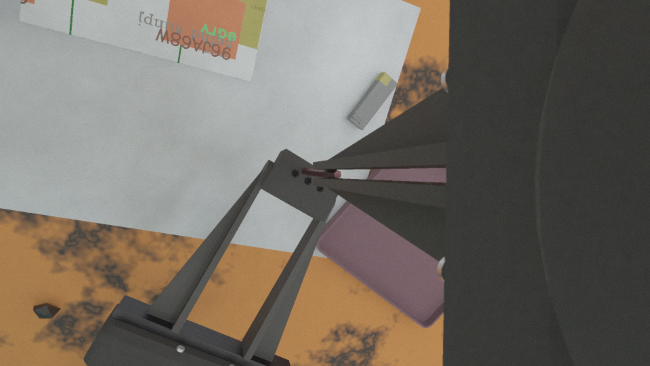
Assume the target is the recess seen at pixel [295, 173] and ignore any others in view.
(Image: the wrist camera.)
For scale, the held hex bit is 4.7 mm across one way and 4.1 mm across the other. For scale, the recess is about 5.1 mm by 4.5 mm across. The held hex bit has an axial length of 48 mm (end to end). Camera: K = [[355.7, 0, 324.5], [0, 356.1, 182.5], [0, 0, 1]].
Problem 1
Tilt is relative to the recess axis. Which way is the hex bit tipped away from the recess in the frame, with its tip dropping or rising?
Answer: rising
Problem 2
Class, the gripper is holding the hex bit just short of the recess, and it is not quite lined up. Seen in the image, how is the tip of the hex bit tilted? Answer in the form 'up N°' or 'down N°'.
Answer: up 6°
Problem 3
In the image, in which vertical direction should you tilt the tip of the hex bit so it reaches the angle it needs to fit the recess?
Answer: Down
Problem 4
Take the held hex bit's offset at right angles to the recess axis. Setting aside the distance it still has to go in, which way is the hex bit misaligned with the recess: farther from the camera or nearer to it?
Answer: Farther
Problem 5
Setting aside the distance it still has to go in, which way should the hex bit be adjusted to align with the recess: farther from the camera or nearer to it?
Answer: Nearer
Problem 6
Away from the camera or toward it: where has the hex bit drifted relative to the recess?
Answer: Away from it
